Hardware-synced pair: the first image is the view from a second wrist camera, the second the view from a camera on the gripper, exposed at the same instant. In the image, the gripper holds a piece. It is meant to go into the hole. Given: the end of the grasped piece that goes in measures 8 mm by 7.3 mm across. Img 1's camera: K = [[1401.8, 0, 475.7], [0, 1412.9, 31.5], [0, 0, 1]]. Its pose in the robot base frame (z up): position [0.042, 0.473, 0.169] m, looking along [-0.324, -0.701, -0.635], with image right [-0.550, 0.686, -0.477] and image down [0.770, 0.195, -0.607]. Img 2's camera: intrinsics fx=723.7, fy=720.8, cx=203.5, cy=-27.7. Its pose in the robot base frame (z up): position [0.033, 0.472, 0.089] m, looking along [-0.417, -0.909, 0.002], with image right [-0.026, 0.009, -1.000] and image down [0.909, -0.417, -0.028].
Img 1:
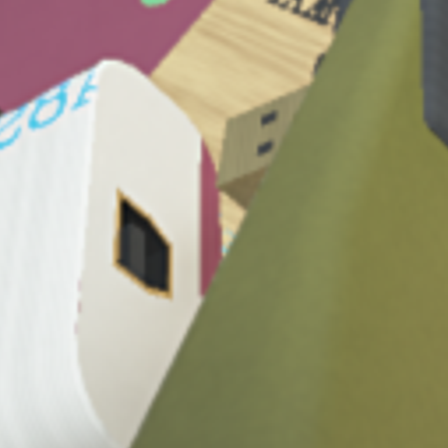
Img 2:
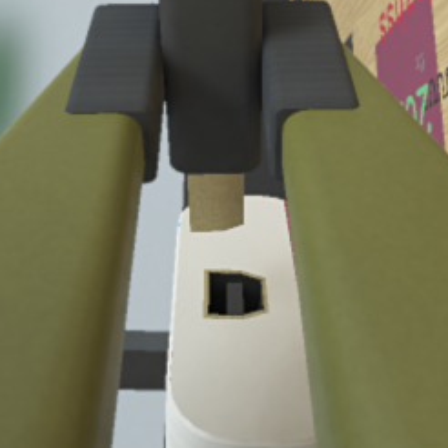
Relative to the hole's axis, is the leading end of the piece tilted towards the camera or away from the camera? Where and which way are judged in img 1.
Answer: away
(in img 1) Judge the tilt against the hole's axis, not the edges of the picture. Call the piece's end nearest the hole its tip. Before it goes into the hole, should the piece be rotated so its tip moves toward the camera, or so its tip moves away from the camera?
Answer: It should be rotated so its tip moves toward the camera.
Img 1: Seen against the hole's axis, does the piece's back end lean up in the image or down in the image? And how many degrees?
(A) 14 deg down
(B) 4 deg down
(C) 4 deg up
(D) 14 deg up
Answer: B
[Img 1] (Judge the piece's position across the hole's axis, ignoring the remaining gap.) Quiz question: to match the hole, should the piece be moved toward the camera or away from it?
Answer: Away from it
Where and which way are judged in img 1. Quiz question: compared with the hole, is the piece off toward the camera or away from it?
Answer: Toward it
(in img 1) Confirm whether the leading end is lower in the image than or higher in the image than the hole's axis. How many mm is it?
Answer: higher, 2.2 mm
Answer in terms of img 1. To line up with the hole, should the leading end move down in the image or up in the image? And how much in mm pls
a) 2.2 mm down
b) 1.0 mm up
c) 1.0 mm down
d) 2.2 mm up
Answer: a
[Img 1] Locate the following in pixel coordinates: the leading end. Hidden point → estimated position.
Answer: [243, 173]
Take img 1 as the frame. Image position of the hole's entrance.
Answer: [144, 249]
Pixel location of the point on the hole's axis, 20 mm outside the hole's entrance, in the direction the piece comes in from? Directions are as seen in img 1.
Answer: [312, 164]
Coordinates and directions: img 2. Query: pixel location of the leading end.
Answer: [217, 210]
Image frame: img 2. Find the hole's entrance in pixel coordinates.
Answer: [235, 293]
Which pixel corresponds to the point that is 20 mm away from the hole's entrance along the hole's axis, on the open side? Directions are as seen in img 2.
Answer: [241, 174]
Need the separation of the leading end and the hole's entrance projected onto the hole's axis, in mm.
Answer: 14.1 mm
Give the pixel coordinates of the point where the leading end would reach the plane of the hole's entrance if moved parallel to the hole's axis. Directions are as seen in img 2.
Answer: [214, 293]
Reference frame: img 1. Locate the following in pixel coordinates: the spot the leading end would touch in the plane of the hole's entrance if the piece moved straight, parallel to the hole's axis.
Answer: [124, 234]
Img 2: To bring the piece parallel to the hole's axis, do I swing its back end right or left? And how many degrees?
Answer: right, 3 deg
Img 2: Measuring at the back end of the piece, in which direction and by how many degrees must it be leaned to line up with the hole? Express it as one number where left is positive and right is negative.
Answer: -3°
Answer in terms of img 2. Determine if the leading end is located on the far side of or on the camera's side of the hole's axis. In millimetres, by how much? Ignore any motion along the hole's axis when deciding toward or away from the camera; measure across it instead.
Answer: camera's side, 0.3 mm
